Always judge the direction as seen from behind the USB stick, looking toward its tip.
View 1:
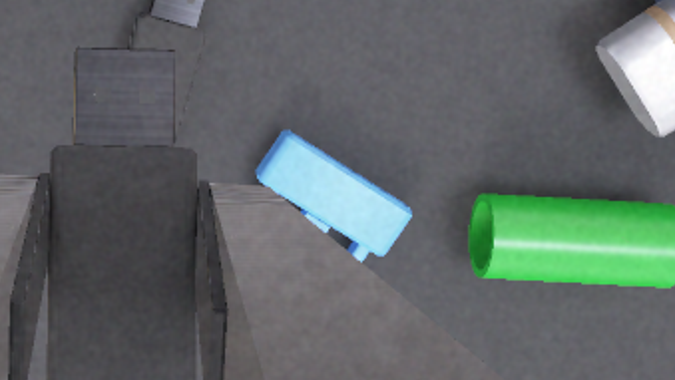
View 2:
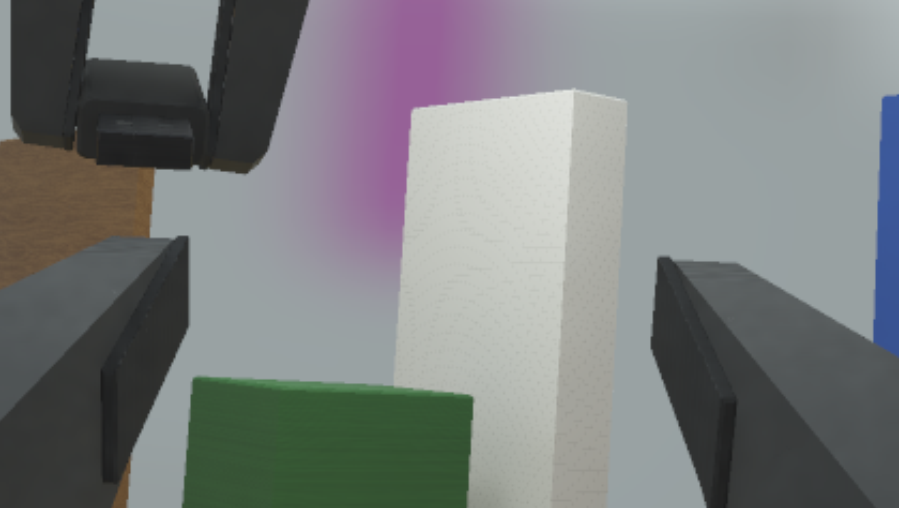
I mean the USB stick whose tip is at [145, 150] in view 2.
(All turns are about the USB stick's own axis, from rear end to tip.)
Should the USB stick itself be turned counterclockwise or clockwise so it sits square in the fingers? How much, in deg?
4° counterclockwise
